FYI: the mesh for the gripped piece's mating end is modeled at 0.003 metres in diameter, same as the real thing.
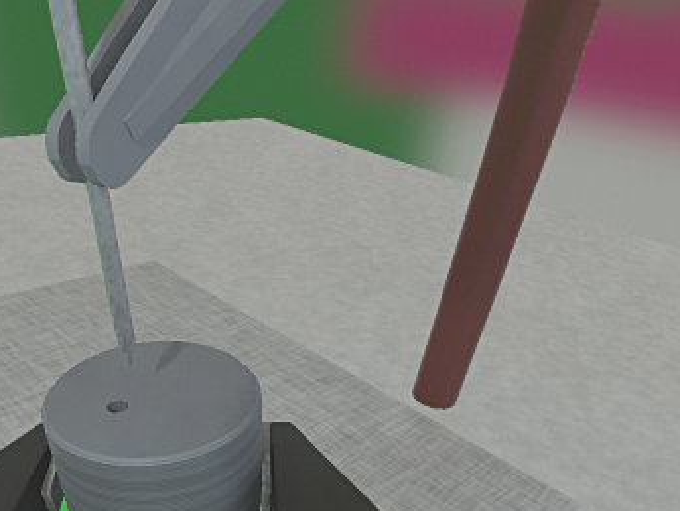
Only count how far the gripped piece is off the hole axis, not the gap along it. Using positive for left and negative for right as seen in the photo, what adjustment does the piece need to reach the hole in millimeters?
+3.4 mm
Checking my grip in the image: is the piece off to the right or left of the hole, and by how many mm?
Right, 3.4 mm
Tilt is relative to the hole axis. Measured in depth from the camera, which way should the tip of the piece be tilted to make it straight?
Toward the camera
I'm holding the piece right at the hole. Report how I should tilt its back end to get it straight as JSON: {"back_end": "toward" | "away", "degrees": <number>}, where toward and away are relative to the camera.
{"back_end": "away", "degrees": 3}
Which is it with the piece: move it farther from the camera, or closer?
Move it closer to the camera, 3.1 mm.
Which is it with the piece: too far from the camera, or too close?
Too far from the camera, 3.1 mm.
